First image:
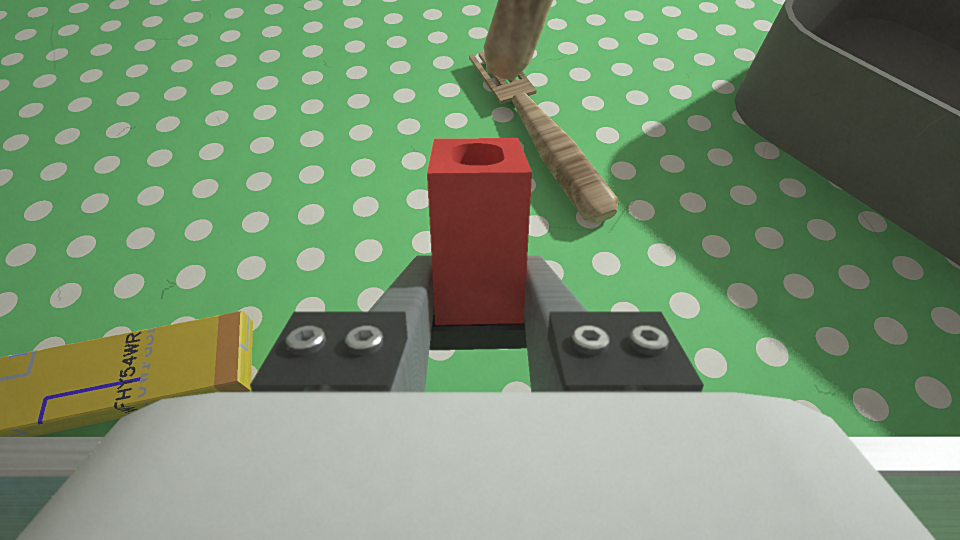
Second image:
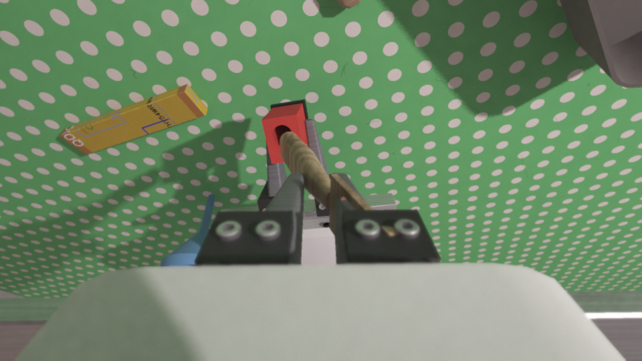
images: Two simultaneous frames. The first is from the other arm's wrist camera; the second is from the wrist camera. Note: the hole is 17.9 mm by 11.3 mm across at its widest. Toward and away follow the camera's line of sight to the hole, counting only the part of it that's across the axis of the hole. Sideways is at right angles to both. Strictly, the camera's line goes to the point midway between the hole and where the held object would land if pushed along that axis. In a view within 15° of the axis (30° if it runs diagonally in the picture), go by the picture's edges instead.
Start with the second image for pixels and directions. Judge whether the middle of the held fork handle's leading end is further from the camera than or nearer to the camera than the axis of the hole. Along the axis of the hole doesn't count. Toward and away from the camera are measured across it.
nearer
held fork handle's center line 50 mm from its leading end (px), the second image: [311, 174]
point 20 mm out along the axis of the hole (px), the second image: [277, 150]
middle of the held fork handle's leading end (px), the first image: [500, 75]
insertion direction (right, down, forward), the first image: [0.00, 0.87, 0.49]
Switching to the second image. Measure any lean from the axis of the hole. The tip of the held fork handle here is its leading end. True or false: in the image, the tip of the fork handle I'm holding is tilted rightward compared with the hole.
False
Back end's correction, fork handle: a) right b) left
b
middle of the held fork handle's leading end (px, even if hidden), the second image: [287, 144]
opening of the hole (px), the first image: [477, 153]
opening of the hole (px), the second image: [283, 140]
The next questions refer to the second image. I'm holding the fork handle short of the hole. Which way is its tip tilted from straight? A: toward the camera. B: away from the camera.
B
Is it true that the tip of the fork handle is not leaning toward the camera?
Yes
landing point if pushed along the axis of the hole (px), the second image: [291, 136]
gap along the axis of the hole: 15.9 mm
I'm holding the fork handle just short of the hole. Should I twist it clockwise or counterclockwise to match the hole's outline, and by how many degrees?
Counterclockwise, 11 degrees.
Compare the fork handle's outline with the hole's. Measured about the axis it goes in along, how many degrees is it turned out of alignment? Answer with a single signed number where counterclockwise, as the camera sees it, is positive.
-11 degrees
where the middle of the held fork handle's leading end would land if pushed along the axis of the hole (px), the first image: [499, 151]
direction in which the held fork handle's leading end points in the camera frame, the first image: [-0.32, 0.83, 0.45]
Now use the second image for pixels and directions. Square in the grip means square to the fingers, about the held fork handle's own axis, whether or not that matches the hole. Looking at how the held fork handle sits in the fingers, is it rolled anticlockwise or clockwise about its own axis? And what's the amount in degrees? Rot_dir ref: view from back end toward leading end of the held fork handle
clockwise, 1 degree
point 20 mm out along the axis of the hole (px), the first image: [477, 53]
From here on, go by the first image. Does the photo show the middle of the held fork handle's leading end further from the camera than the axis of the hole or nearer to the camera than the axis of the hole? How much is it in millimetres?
further, 1.5 mm
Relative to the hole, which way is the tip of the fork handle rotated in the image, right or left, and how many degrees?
Left, 19 degrees
